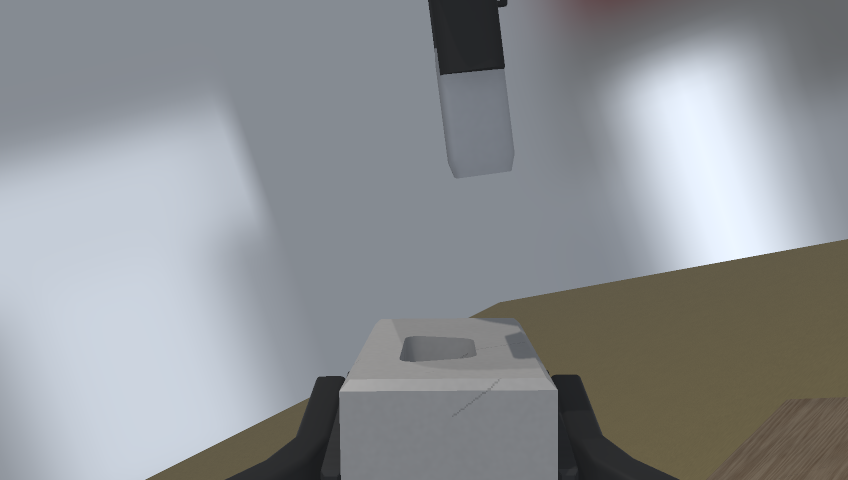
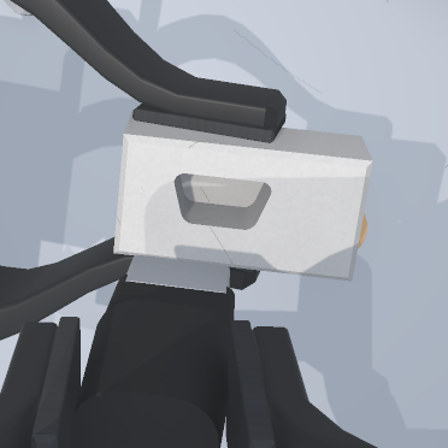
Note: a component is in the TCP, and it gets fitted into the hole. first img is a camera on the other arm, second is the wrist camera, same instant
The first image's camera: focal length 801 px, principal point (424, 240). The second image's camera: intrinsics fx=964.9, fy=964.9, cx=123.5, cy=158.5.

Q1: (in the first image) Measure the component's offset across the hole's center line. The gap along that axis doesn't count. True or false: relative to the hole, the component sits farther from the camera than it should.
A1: False
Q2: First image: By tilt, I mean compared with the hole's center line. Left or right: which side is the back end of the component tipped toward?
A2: Left
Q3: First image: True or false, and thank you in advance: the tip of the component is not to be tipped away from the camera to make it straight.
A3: True
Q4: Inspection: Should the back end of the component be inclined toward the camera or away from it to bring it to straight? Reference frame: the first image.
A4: The back end should be inclined 2° away from the camera.
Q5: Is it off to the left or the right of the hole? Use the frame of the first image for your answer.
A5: right
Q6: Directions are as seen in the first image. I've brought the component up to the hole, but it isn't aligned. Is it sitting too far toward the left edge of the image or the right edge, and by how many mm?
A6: The right edge, 5.5 mm
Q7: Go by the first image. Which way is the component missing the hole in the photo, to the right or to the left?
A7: It's missing it to the right.
